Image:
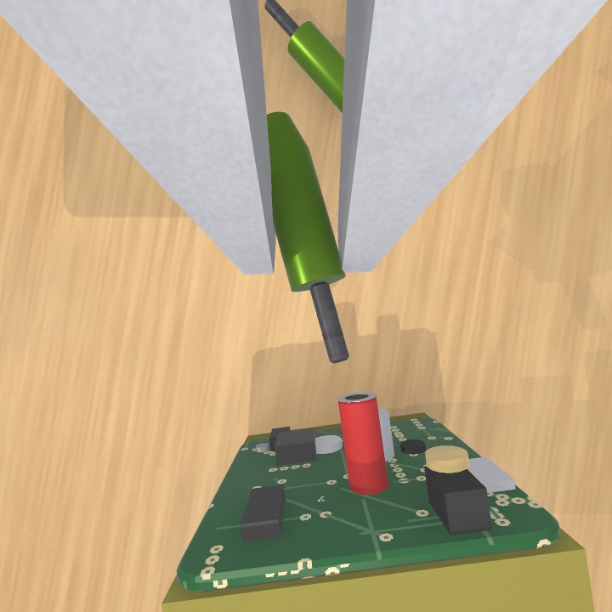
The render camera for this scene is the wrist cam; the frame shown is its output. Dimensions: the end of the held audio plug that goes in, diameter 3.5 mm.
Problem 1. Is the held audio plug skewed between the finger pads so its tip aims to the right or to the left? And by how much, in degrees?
right, 14 degrees

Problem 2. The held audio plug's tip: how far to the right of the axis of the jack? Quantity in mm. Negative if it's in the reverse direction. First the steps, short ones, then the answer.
Tip at (340, 361), jack at (356, 397)
Gap along the axis ≈ 6.3 mm
Pushed straight in, it lands at (345, 398)
Its miss has a component of 11.7 px to the left
Scale that way ≈ 5.9 px/mm
Offset = 11.7 / 5.9 = 2.0 mm
So: -2.0

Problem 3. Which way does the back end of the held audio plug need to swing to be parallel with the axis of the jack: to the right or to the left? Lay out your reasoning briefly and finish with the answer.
Tip at (340, 361)
30 mm back along its center line: (294, 198)
If it were straight, that would be at (316, 188)
The difference has a component of 23.7 px to the left
At about 5.68 px/mm, that's 23.7 / 5.68 = 4.2 mm
Its back end leans asin(4.2 / 30) = 8° that way, so its tip points to the right
So: right

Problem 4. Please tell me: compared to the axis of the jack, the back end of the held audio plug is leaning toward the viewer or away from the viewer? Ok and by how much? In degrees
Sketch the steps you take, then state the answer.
If it were straight, the held audio plug would be seen about 83° from end-on
It's seen about 87° from end-on
Its back end leans 87 - 83 = 4° away from the viewer, so its tip points toward the viewer
So: away, 4 degrees
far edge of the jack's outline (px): (356, 394)
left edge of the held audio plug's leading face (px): (333, 363)
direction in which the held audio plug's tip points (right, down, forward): [0.26, 0.96, -0.11]
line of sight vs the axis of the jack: 77 degrees
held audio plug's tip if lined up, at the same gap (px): (351, 360)
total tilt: 9 degrees
